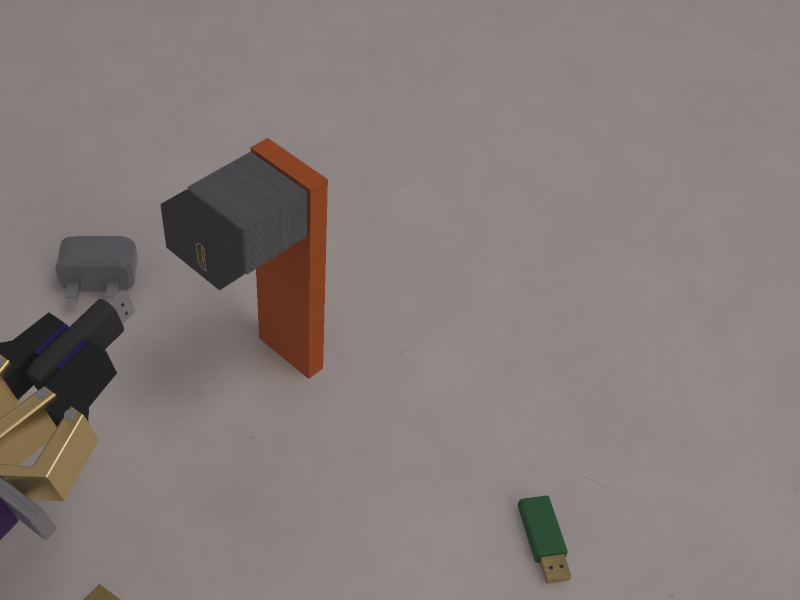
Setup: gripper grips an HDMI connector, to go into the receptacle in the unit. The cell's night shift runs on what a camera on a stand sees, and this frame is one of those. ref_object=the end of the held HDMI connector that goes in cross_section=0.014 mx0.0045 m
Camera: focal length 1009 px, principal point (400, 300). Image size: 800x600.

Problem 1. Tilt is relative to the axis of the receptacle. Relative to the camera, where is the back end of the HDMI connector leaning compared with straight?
Away from the camera
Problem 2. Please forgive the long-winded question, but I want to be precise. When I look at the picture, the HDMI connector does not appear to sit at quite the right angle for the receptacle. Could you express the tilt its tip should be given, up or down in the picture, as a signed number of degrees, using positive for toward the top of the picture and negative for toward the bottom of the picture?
-12°
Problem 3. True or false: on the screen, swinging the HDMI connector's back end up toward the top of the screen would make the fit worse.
False
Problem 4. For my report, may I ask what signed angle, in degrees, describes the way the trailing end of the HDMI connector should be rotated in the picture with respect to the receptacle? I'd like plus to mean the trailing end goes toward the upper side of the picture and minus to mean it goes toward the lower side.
+12°
